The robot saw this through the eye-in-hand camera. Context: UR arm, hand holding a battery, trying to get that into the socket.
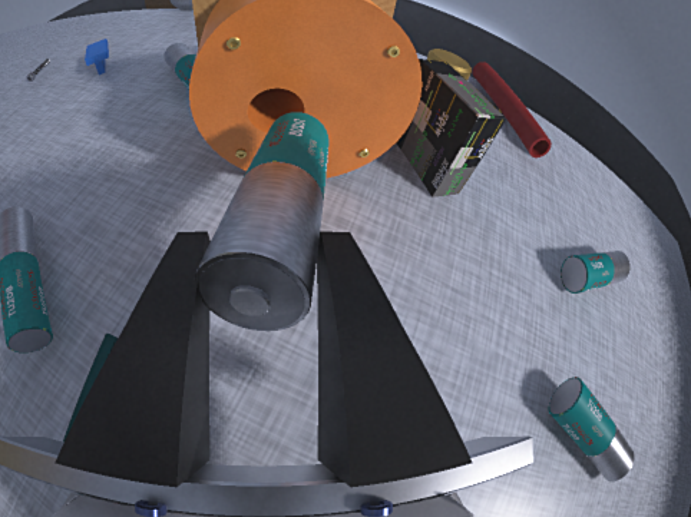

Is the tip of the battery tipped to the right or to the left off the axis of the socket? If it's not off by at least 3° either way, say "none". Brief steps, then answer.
Tip at (298,140)
50 mm back along its center line: (271,227)
If it were straight, that would be at (320,269)
The difference has a component of 41.6 px to the left
At about 4.27 px/mm, that's 41.6 / 4.27 = 9.7 mm
Its back end leans asin(9.7 / 50) = 11° that way, so its tip points to the right
Answer: Right
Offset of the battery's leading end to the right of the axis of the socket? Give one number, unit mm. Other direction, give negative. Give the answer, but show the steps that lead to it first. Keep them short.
Tip at (298,140), socket at (276,112)
Gap along the axis ≈ 18.7 mm
Pushed straight in, it lands at (292,110)
Its miss has a component of 16.0 px to the right
Scale that way ≈ 2.62 px/mm
Offset = 16.0 / 2.62 = 6.1 mm
Answer: +6.1
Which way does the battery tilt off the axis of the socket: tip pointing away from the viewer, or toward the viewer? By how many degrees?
Away, 19°
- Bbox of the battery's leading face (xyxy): [268, 111, 328, 166]
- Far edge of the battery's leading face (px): (300,166)
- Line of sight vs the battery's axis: 23°
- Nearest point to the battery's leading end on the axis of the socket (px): (280,141)
